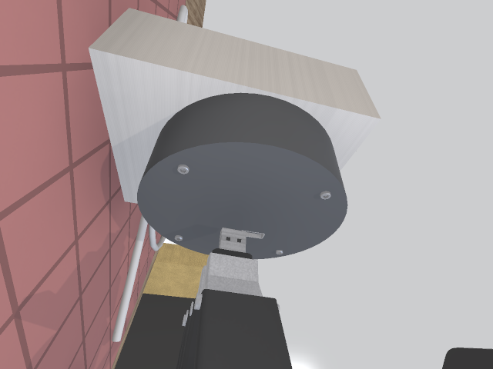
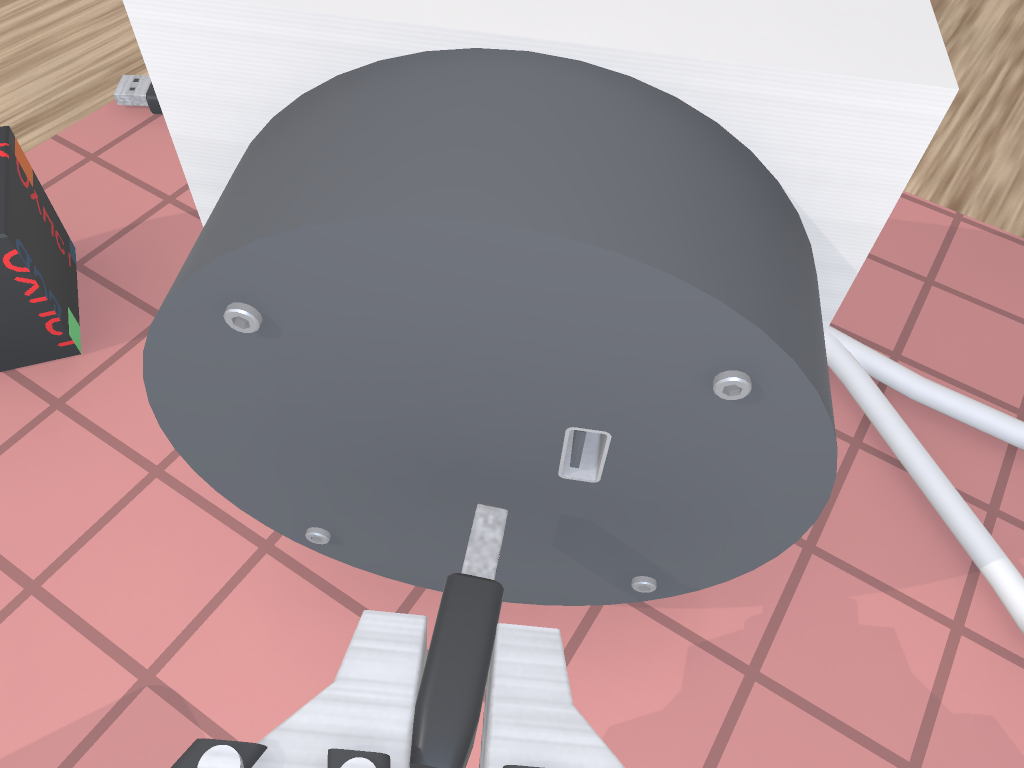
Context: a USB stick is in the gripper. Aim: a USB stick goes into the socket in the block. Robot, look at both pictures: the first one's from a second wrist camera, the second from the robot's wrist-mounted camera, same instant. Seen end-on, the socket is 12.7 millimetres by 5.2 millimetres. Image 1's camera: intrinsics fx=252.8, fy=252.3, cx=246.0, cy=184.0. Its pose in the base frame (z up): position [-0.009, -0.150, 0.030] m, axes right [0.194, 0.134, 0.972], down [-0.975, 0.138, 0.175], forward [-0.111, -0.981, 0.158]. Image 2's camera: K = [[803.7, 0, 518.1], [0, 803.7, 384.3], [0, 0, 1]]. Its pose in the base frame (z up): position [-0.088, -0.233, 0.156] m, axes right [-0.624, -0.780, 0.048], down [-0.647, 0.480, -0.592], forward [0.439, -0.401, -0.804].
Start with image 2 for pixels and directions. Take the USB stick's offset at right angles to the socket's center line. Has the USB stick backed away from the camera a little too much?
Yes
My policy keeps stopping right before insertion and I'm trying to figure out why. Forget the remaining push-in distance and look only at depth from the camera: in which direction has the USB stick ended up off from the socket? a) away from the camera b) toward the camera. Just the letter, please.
a
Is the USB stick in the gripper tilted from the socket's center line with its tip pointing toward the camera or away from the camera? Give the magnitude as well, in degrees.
0.1° toward
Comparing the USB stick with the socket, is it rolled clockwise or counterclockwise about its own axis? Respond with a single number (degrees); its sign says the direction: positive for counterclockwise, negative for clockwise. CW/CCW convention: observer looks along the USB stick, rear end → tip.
-2.7
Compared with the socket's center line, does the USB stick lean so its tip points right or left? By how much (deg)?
2.2° right
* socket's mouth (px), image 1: (251, 234)
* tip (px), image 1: (233, 231)
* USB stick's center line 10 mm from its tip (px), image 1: (232, 250)
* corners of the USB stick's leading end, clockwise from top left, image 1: (222, 226), (246, 231), (243, 235), (220, 231)
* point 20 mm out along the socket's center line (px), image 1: (250, 270)
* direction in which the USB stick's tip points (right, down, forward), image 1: [0.03, -0.75, 0.66]
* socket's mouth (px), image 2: (583, 456)
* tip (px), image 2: (490, 523)
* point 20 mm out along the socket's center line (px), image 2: (569, 590)
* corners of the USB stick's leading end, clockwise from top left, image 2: (477, 502), (508, 508), (501, 544), (473, 538)
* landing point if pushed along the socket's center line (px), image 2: (496, 486)
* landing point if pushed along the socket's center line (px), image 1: (234, 220)
